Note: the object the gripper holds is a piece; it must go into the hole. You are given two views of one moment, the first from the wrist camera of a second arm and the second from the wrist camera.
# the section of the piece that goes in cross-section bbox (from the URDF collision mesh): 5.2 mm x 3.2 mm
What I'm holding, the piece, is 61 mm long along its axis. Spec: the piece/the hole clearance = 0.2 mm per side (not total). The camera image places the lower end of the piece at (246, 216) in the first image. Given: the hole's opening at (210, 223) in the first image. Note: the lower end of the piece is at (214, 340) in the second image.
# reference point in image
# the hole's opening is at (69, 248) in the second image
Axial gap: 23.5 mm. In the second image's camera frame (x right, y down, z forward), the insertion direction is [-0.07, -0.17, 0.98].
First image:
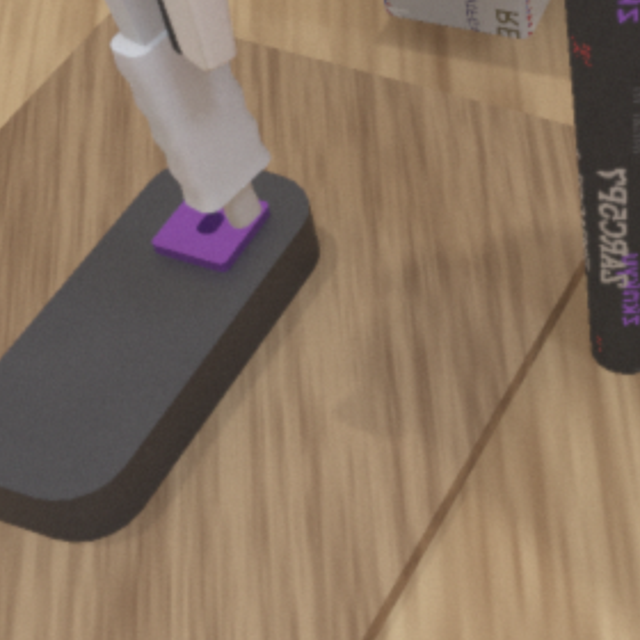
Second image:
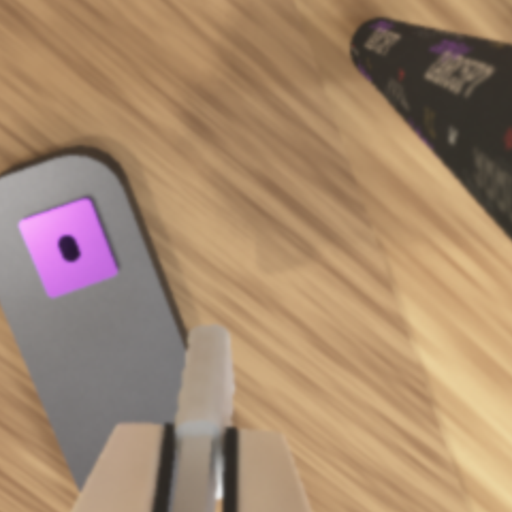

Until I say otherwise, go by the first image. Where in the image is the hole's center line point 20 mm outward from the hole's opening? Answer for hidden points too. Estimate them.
(181, 124)
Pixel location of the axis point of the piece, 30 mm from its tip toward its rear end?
(166, 46)
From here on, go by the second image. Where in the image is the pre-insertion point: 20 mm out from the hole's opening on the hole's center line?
(52, 282)
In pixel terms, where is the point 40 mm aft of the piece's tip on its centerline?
(197, 491)
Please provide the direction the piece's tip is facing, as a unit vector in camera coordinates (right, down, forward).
[-0.01, -0.29, 0.96]
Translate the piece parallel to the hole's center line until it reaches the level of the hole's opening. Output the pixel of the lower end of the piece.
(213, 294)
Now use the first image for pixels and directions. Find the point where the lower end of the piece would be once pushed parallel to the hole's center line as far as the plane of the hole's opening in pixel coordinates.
(277, 331)
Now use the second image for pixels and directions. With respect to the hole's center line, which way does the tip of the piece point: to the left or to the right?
right
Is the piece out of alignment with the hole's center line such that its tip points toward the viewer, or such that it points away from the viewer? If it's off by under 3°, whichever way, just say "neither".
toward
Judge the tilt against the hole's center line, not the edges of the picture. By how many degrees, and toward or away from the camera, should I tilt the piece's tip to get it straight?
7.4 degrees, away from the camera.
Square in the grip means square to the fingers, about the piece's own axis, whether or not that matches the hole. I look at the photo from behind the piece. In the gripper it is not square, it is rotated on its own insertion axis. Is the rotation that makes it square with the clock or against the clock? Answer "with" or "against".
with
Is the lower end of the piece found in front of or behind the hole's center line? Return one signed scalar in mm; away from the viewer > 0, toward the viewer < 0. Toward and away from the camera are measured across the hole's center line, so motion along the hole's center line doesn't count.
+3.2
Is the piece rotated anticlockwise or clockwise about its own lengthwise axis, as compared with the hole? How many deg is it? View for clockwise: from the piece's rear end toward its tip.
clockwise, 14.8°
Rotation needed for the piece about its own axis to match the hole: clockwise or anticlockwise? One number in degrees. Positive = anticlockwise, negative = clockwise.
+14.8
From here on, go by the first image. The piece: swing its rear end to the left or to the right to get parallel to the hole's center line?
right
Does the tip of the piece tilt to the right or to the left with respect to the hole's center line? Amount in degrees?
right, 7.6°
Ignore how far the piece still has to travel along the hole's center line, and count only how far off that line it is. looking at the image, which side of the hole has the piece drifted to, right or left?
right
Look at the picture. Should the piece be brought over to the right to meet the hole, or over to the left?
left
